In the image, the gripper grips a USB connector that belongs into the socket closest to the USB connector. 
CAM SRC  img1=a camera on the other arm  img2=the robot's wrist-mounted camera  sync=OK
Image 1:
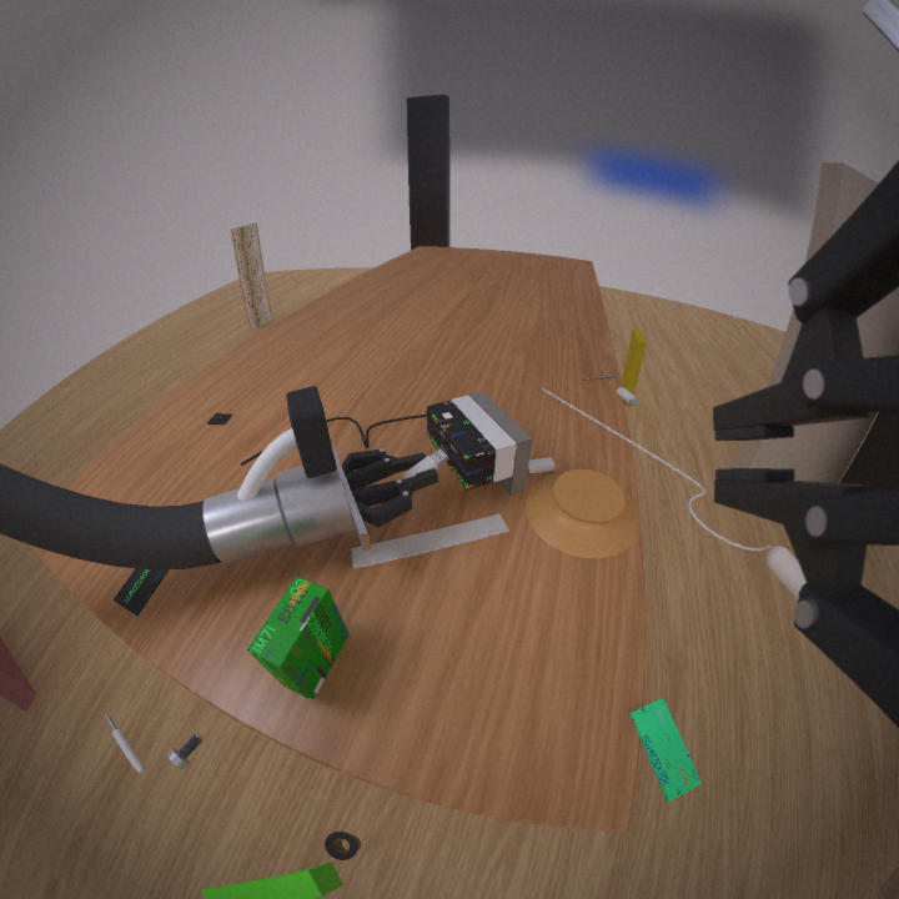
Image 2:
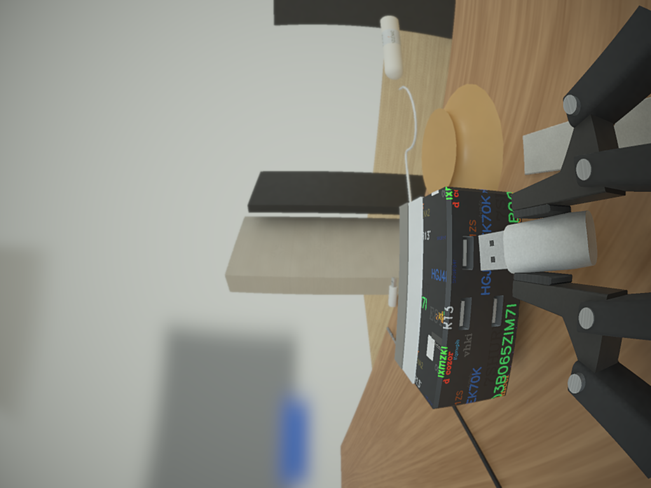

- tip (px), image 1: (444, 453)
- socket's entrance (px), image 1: (453, 449)
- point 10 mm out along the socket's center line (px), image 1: (443, 452)
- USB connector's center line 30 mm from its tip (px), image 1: (416, 474)
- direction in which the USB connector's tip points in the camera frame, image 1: [0.80, -0.58, 0.16]
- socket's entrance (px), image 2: (467, 253)
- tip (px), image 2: (483, 252)
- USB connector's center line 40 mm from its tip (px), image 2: (591, 237)
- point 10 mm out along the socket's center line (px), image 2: (481, 253)
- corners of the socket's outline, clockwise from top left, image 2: (462, 236), (473, 236), (473, 269), (462, 269)
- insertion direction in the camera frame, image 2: [0.00, 0.02, 1.00]
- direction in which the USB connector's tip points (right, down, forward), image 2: [-0.35, 0.12, 0.93]
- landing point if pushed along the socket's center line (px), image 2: (471, 252)
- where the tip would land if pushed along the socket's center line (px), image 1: (454, 451)
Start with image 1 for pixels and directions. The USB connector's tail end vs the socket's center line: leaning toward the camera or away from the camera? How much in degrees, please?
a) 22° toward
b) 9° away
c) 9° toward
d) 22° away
b
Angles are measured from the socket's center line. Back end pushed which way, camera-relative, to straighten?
Toward the camera.
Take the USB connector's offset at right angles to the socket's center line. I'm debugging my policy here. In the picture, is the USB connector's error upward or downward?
Downward
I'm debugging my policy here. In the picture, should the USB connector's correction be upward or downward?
Upward
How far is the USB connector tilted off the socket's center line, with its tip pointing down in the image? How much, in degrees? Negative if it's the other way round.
-20
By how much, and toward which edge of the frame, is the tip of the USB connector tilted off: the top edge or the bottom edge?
20° toward the top edge
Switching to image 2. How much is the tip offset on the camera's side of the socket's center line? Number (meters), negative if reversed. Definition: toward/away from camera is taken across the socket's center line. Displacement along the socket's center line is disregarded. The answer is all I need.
-0.0014
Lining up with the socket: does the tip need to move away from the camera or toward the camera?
toward
